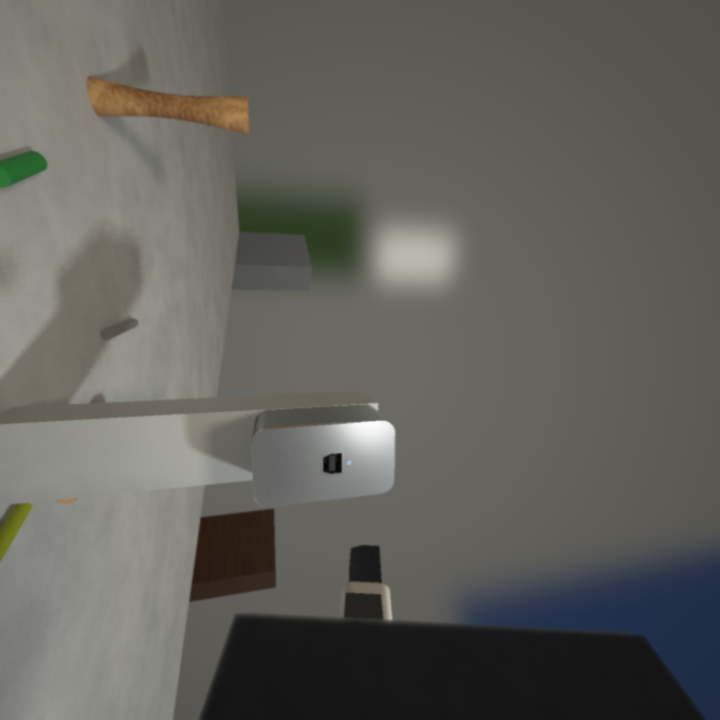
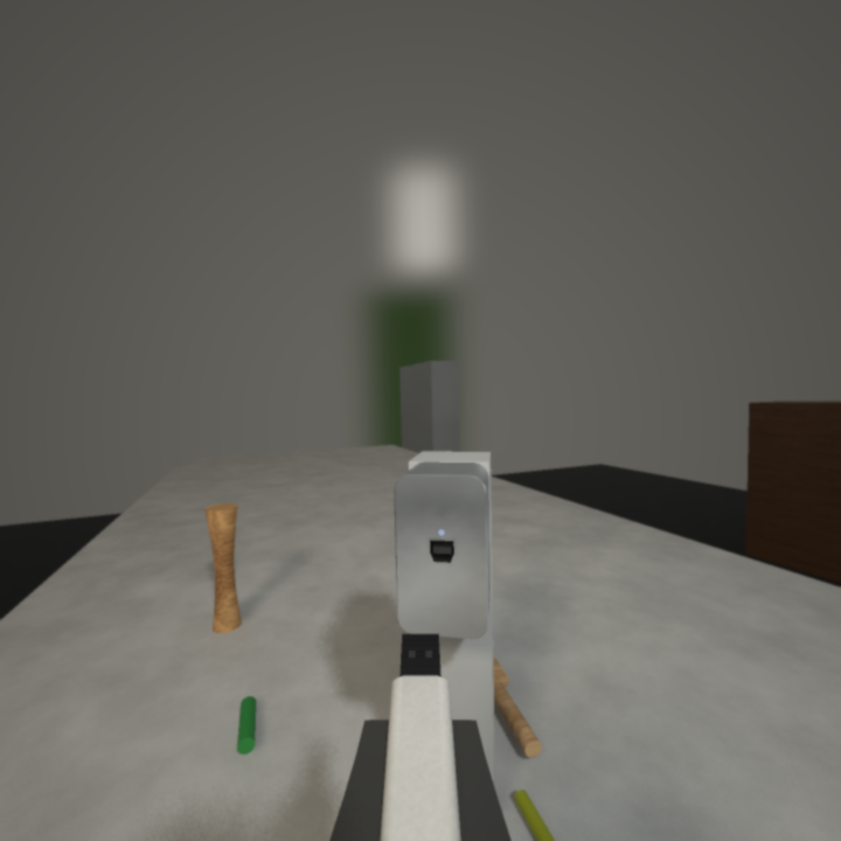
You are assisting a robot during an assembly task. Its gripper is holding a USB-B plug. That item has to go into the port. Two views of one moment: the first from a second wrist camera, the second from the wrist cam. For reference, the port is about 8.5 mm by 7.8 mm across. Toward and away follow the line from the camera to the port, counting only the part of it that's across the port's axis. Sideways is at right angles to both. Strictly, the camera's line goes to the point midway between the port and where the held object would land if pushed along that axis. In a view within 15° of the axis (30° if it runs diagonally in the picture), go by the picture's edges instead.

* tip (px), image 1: (364, 556)
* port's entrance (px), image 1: (332, 463)
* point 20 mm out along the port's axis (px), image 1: (342, 486)
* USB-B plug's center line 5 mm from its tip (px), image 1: (364, 573)
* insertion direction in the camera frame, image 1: [-0.24, -0.12, 0.96]
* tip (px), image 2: (420, 646)
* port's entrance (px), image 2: (441, 551)
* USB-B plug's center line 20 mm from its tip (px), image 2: (420, 737)
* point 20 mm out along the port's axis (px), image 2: (433, 575)
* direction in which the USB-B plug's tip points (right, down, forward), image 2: [0.00, -0.29, 0.96]
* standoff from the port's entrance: 0.0546 m
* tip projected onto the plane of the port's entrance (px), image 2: (449, 554)
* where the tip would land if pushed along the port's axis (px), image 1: (330, 469)
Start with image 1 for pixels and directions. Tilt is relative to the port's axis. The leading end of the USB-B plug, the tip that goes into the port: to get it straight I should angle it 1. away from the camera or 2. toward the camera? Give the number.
1
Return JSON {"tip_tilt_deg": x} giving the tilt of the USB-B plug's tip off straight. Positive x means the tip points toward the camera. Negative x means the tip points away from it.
{"tip_tilt_deg": 5}
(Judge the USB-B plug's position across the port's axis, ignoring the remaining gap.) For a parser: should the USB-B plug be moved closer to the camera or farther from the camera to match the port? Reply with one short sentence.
It should be moved closer to the camera.
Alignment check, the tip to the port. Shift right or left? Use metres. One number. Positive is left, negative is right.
-0.0018
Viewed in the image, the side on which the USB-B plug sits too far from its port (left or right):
Left
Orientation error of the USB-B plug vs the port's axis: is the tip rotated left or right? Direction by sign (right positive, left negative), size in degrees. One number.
16
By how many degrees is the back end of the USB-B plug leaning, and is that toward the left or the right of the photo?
16°, toward the left.
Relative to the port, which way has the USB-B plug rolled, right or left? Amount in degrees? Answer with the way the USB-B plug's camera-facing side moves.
3° right
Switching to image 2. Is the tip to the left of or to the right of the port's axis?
right
